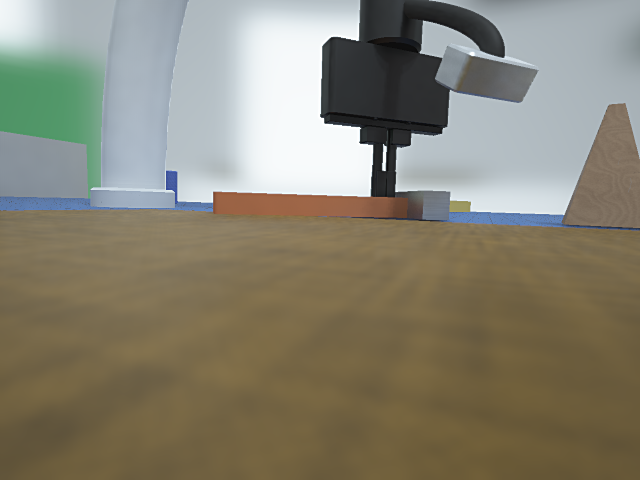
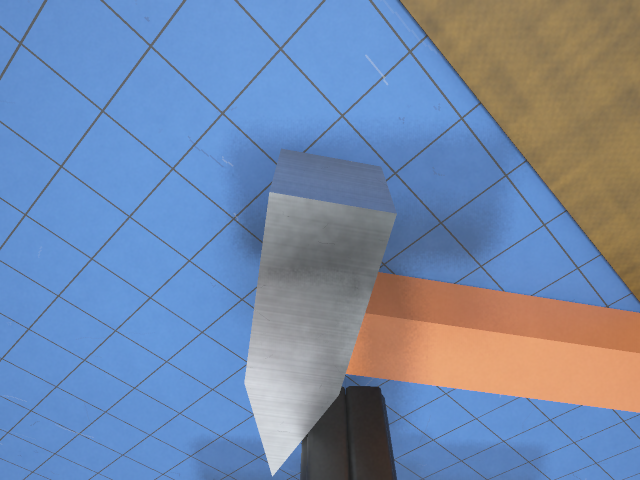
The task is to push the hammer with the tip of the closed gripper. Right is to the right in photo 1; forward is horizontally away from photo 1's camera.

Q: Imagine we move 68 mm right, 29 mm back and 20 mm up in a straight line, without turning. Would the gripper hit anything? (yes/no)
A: yes
